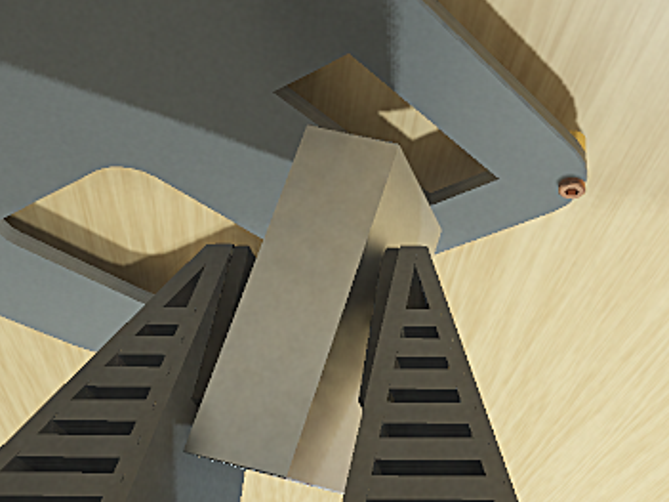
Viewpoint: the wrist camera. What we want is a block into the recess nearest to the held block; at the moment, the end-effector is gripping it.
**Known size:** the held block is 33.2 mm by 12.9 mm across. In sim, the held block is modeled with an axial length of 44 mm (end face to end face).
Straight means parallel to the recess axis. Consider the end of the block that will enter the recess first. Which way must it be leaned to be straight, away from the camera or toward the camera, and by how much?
Away from the camera, 16.4°
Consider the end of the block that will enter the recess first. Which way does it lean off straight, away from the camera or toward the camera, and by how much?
Toward the camera, 16.4°
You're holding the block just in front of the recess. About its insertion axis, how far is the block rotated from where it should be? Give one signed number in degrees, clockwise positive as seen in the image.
+31.6°
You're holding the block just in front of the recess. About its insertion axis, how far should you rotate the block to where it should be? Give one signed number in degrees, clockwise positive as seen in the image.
-31.6°
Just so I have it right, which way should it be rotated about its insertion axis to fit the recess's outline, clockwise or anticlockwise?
Anticlockwise
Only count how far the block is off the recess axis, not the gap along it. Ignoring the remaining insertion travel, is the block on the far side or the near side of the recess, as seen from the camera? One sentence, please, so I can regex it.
It is on the near side.
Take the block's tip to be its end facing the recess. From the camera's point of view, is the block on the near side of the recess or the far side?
The near side.
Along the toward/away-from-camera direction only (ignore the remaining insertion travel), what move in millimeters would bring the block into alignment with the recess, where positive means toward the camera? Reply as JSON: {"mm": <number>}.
{"mm": -0.7}
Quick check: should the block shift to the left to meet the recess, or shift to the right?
It should shift to the right.
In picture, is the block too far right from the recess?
No
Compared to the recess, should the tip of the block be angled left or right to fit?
Left.
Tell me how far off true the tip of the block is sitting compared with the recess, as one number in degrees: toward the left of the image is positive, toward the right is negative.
-10.9°
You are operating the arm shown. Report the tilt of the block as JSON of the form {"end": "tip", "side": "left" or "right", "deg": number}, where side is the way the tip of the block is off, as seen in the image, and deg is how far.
{"end": "tip", "side": "right", "deg": 10.9}
